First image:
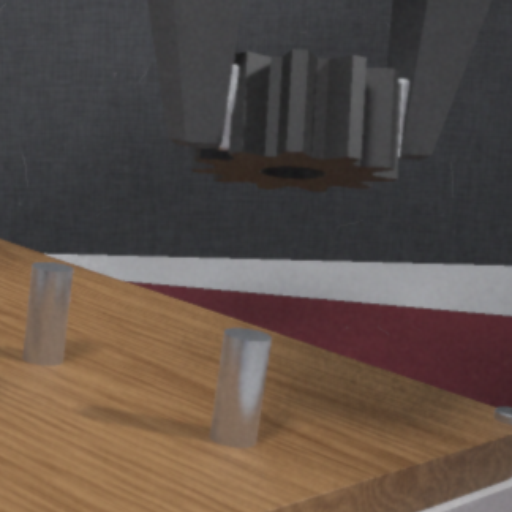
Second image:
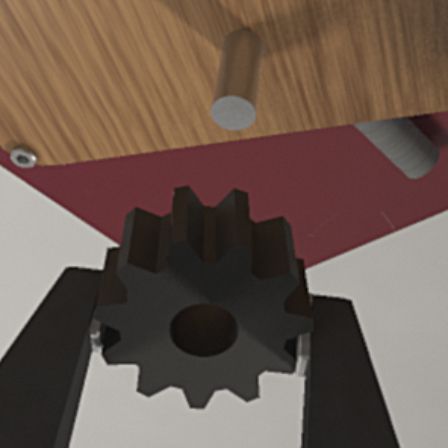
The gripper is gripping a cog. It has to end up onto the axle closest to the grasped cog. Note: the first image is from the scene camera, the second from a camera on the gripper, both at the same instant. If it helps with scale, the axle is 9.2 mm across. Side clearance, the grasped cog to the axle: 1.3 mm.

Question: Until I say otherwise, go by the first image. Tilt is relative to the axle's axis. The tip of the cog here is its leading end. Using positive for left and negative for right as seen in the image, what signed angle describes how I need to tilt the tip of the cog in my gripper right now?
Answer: 5°

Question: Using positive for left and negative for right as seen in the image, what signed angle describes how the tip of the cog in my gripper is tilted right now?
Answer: -5°

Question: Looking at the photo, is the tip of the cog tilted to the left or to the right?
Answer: To the right.

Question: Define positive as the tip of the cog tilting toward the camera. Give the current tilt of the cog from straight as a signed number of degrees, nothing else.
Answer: 18

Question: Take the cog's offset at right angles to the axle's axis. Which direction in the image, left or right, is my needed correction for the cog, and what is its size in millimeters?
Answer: Left, 3.9 mm

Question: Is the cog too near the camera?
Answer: Yes
